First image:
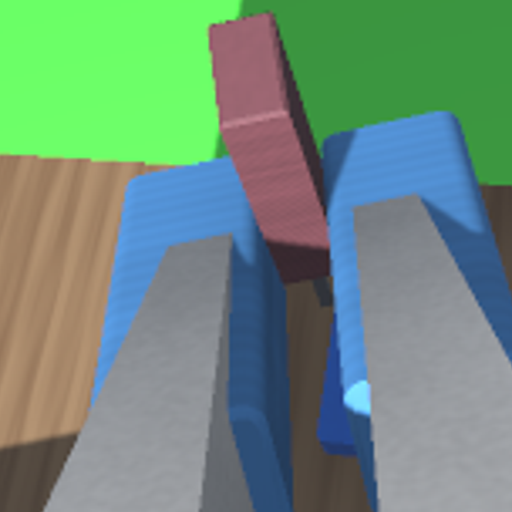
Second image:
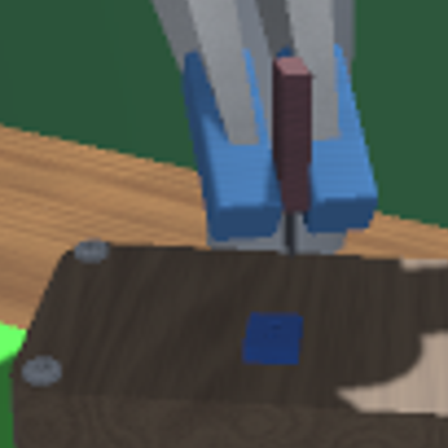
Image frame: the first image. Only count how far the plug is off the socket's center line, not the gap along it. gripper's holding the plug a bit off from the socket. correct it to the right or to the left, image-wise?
to the right
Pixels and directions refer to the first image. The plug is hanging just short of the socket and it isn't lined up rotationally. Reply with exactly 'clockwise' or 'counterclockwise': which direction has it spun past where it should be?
counterclockwise
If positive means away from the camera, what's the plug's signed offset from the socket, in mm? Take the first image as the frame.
+2.0 mm
